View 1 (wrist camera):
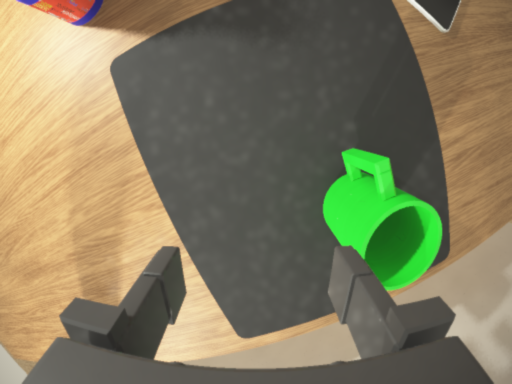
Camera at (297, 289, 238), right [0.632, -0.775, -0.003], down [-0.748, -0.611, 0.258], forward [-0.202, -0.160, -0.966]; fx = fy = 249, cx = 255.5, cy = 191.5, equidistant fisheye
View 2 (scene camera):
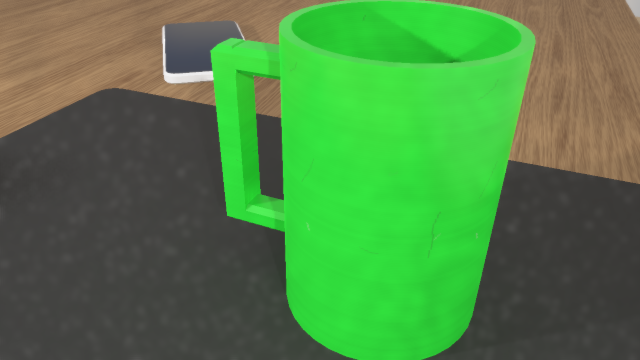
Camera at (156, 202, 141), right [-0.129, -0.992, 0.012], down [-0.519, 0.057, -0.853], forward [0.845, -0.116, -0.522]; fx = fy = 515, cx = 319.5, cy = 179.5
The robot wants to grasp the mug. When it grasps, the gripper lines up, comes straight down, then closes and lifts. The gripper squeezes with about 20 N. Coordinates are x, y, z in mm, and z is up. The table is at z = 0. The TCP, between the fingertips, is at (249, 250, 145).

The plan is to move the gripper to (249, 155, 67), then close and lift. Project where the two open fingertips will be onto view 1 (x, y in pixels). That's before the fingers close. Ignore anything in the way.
(305, 280) and (376, 274)

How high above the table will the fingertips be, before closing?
67 mm

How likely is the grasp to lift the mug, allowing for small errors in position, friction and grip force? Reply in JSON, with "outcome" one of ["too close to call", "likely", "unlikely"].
{"outcome": "unlikely"}

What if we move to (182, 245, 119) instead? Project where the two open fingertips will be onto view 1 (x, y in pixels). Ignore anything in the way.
(150, 312) and (248, 319)

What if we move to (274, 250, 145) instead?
(214, 233) and (370, 230)
